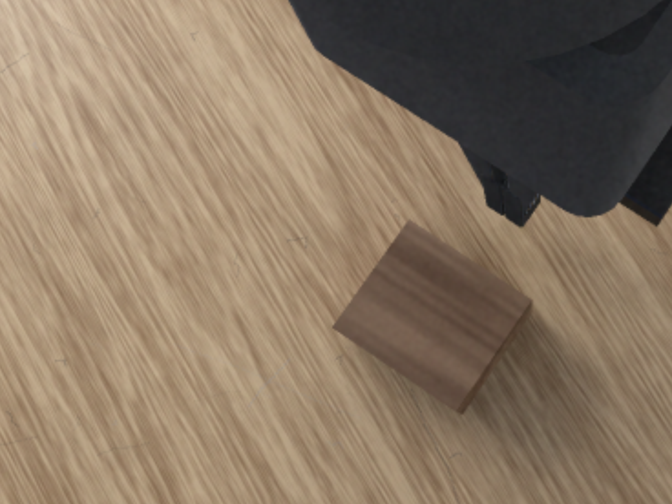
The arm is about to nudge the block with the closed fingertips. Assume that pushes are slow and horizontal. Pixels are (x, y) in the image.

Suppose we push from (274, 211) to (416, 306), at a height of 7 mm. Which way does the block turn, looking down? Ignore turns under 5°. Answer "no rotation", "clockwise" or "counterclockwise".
no rotation

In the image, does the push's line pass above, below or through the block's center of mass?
Through it

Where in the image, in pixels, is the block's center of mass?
(436, 319)

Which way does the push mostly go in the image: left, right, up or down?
right
